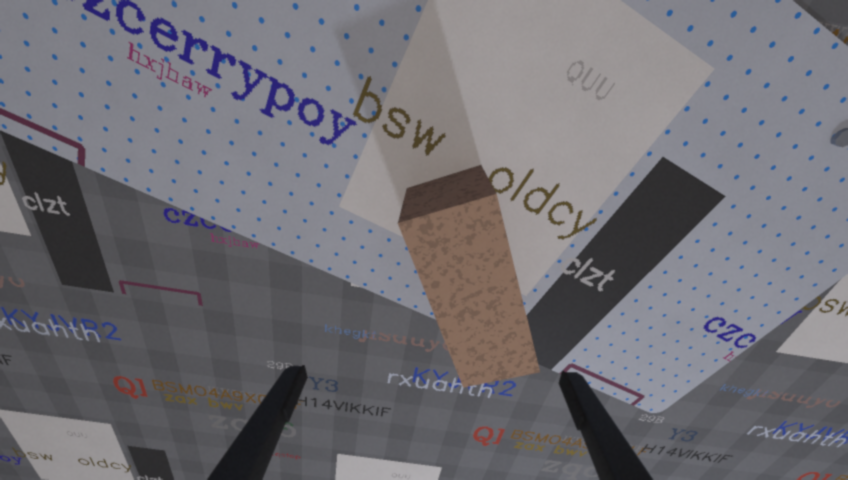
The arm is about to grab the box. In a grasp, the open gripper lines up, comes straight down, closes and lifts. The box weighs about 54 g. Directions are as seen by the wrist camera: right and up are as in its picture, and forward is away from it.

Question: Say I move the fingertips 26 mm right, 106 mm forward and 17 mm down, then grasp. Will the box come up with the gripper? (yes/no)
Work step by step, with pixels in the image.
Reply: Open fingertips: (406, 330) and (531, 332)
Their height above the table: 13 mm
Way in: clear.
The fingers overlap it by 36 mm from their tips.
They meet a corner or a slope.
That's too steep for friction to hold.
Answer: no

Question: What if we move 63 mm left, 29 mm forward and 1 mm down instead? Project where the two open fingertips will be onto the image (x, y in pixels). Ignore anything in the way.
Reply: (179, 344) and (373, 348)

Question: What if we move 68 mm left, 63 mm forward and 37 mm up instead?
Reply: (219, 250) and (374, 252)

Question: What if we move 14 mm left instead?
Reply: (264, 371) and (516, 376)

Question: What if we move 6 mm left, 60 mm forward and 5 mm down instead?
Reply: (337, 332) and (497, 335)

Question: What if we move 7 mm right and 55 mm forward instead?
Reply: (361, 325) and (526, 328)

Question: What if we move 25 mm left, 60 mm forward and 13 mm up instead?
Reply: (299, 297) and (459, 300)

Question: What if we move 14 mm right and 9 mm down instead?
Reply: (351, 398) and (605, 405)
